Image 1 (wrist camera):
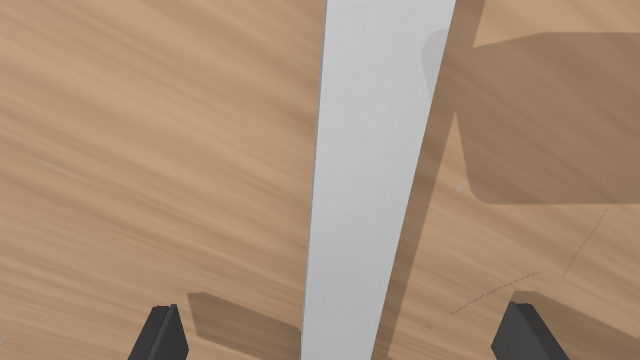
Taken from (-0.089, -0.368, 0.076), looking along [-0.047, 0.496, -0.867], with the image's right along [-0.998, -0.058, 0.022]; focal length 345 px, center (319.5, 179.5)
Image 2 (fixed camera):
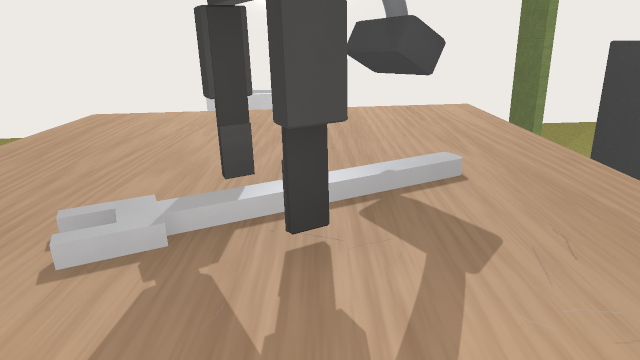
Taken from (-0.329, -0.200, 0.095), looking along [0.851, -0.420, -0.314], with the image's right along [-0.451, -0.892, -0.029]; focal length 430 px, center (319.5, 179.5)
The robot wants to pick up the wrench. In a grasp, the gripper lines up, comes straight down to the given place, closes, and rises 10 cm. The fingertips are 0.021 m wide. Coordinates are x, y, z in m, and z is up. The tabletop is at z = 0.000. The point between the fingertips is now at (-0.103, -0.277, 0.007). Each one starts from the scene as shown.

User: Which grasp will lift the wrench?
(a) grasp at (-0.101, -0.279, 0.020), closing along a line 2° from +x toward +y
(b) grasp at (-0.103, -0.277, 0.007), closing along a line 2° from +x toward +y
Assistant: (b)

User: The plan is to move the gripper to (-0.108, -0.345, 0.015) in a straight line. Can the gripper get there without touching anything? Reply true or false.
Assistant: true

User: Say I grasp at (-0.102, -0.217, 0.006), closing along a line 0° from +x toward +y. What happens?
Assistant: It swings in the fingers, since they grip too far from its center of mass.

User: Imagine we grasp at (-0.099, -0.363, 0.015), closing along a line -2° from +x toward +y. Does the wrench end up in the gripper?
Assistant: No.

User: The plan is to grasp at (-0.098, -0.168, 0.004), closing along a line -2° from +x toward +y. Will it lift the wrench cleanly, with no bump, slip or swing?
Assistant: No

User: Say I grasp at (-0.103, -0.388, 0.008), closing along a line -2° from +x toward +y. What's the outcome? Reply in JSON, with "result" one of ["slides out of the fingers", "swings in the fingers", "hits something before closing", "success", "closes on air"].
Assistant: {"result": "swings in the fingers"}

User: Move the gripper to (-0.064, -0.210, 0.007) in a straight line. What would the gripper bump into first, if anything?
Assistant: The wrench

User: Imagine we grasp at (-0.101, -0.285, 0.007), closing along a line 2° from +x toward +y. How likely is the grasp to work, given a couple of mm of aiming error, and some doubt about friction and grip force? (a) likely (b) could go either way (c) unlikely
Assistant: a
